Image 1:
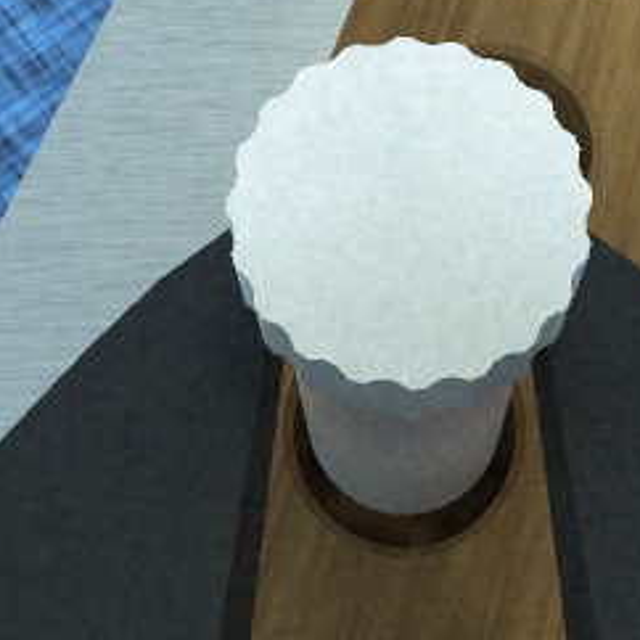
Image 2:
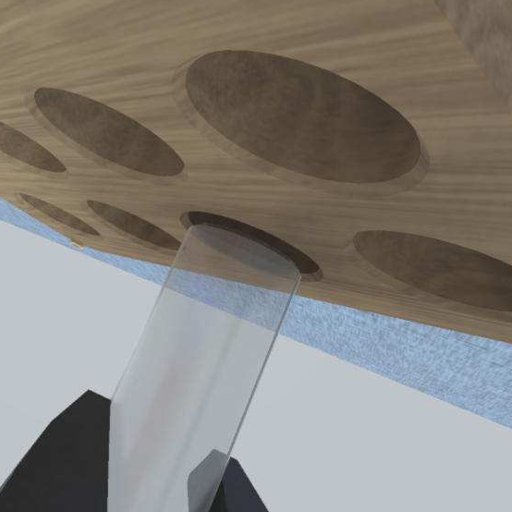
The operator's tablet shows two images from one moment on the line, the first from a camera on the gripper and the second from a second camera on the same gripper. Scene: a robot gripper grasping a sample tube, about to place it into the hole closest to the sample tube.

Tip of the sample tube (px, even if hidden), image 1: (404, 411)
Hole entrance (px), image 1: (404, 423)
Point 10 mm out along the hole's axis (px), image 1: (404, 401)
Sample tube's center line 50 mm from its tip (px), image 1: (407, 268)
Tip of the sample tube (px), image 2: (245, 249)
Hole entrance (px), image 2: (248, 247)
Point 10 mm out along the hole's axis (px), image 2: (228, 297)
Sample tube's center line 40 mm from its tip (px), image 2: (155, 458)
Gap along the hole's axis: 0.2 mm
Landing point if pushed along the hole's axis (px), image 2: (245, 248)
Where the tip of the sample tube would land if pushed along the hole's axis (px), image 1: (404, 411)
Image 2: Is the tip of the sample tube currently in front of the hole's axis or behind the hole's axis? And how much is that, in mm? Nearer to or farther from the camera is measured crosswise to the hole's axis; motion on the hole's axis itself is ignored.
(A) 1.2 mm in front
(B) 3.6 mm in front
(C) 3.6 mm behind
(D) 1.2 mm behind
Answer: D
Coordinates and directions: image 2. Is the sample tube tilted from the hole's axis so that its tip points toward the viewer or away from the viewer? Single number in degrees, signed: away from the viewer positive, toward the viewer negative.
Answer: 0
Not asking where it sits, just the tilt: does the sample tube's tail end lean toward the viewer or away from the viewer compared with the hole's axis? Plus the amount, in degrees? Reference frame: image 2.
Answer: 0°
